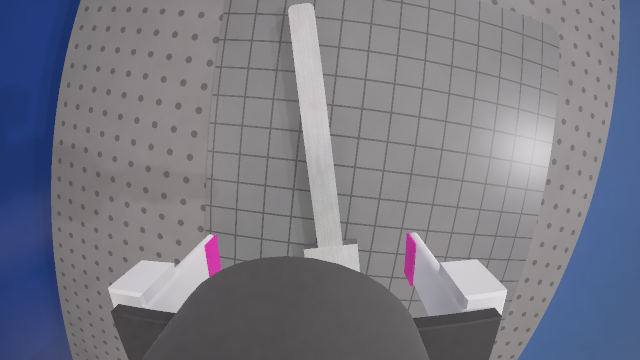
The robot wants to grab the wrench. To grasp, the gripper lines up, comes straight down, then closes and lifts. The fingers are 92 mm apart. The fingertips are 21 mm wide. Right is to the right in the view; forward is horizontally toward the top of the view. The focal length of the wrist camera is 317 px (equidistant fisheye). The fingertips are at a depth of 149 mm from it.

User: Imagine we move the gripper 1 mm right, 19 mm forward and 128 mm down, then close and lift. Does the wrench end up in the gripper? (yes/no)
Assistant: yes

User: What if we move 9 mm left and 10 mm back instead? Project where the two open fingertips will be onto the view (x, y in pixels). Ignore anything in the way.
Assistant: (205, 271) and (385, 272)

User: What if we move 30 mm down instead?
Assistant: (235, 234) and (393, 232)

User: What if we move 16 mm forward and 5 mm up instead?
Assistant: (212, 226) and (410, 224)

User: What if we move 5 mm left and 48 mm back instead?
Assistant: (221, 329) and (386, 332)
